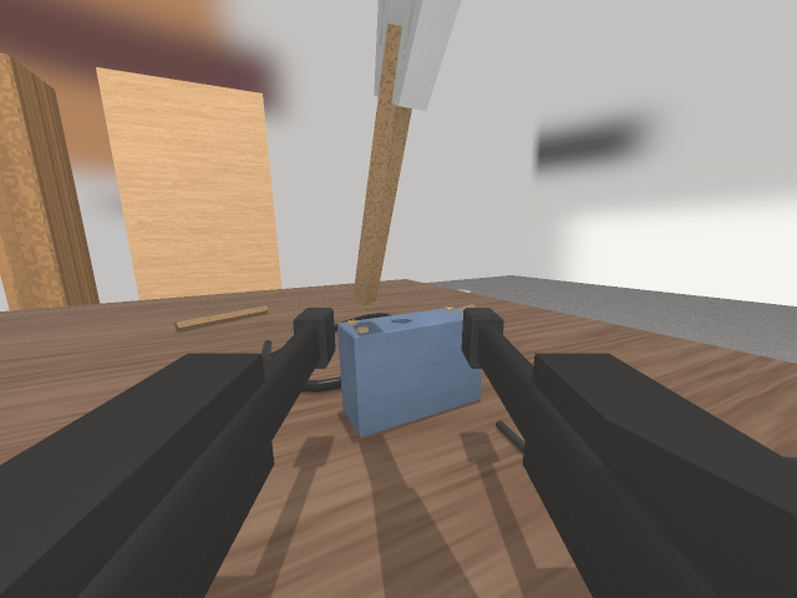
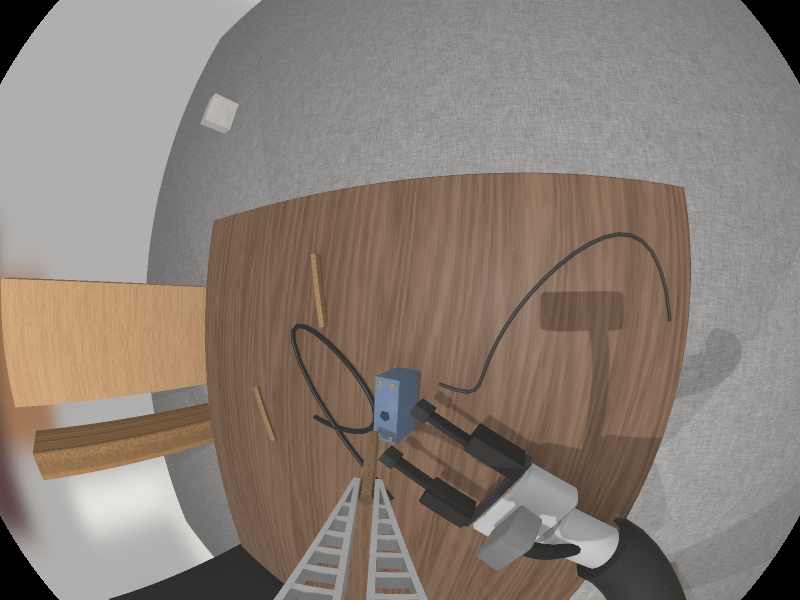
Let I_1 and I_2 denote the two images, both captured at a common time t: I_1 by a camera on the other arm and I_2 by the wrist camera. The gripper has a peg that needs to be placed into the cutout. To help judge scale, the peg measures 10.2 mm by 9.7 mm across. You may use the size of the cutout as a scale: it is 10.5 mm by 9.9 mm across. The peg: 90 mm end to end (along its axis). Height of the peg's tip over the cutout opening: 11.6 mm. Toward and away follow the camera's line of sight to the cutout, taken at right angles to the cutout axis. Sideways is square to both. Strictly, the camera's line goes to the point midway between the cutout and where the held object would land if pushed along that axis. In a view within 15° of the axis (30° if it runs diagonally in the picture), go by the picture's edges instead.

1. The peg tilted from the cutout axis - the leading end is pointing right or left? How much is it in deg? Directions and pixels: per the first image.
Left, 11 degrees
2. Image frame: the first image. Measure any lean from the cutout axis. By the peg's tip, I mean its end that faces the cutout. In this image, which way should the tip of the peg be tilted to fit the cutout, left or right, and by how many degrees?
Right, 11 degrees
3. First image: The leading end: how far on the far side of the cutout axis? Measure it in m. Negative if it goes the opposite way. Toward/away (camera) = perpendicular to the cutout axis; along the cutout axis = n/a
-0.0027
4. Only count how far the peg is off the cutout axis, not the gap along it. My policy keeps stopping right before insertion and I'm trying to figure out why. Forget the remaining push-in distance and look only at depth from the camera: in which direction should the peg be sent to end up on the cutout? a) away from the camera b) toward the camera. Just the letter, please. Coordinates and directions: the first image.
a
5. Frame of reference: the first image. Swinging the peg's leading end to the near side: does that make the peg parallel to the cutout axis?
Yes
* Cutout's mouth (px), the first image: (401, 320)
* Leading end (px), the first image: (364, 297)
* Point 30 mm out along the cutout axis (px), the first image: (399, 254)
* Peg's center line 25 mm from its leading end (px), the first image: (372, 247)
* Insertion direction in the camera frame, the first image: [0.03, 0.98, 0.18]
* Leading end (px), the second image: (373, 435)
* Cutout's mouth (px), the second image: (384, 416)
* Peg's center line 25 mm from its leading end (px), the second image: (371, 449)
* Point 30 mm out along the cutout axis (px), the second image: (365, 427)
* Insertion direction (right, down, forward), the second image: [0.47, 0.01, 0.88]
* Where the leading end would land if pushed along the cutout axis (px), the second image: (380, 430)
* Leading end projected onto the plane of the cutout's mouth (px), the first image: (365, 323)
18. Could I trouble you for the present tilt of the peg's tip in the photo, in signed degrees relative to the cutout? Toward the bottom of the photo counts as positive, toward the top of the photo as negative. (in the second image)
-20°
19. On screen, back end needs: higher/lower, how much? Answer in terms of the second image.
Higher, 20°
